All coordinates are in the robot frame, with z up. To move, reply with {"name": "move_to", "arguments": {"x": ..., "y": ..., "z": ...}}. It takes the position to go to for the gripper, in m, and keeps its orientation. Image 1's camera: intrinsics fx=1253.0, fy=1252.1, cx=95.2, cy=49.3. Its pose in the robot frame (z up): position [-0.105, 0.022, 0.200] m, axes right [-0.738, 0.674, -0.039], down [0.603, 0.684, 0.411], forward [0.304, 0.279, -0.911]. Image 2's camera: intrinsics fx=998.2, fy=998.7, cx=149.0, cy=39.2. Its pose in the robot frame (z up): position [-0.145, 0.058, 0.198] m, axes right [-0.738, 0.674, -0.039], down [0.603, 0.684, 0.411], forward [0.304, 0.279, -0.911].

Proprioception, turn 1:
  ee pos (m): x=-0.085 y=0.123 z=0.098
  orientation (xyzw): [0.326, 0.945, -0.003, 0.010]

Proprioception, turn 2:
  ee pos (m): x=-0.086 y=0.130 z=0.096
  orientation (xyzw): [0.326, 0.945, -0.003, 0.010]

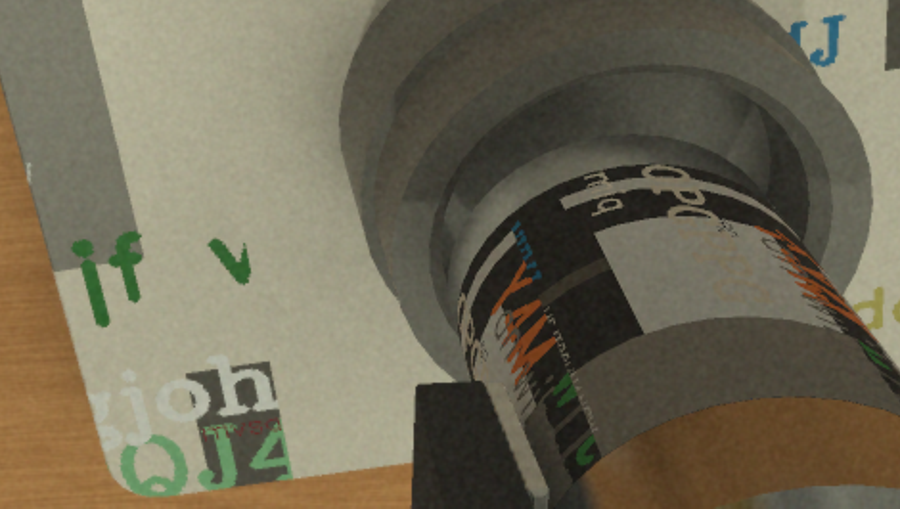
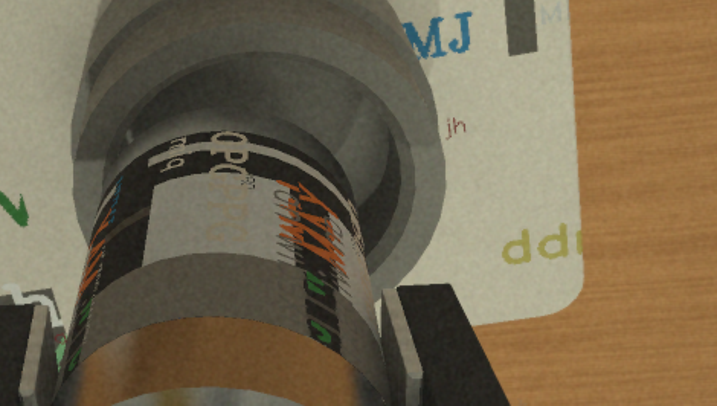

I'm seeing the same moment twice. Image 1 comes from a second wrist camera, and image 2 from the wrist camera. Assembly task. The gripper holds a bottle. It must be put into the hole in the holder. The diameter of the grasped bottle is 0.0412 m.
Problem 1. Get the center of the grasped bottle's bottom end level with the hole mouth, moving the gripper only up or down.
{"name": "move_to", "arguments": {"x": -0.086, "y": 0.130, "z": 0.088}}
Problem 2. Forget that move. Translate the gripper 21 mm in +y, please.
{"name": "move_to", "arguments": {"x": -0.086, "y": 0.151, "z": 0.096}}
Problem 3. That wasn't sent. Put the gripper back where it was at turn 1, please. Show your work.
Now at x=-0.086 y=0.130 z=0.096
Move by x=0.001 y=-0.007 z=0.002
x: -0.086 + 0.001 = -0.085
y: 0.130 - 0.007 = 0.123
z: 0.096 + 0.002 = 0.098
=> {"name": "move_to", "arguments": {"x": -0.085, "y": 0.123, "z": 0.098}}
